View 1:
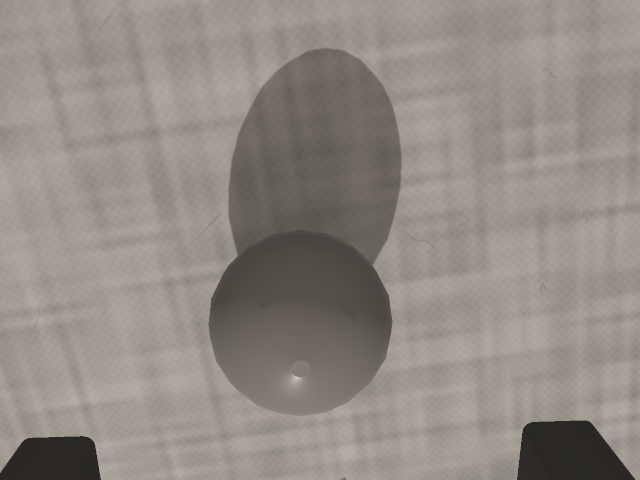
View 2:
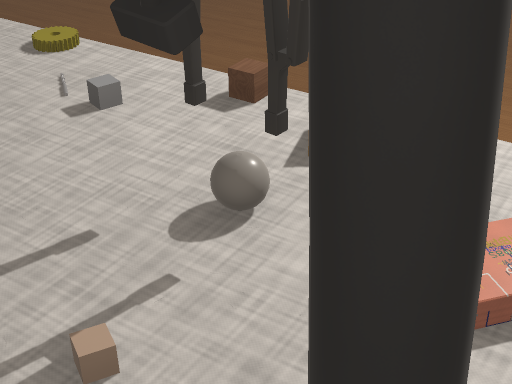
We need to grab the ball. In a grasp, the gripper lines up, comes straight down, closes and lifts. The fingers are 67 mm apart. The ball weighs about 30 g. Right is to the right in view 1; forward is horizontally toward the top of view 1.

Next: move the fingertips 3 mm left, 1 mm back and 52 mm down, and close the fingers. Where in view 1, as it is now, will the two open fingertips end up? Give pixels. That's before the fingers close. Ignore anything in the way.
[159, 326] and [431, 319]

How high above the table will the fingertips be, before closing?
26 mm

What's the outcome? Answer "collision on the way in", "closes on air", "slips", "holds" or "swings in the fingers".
holds

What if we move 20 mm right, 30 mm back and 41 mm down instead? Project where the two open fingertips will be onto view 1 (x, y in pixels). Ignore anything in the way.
[252, 454] and [524, 445]

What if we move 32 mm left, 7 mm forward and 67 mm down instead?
[60, 275] and [313, 269]
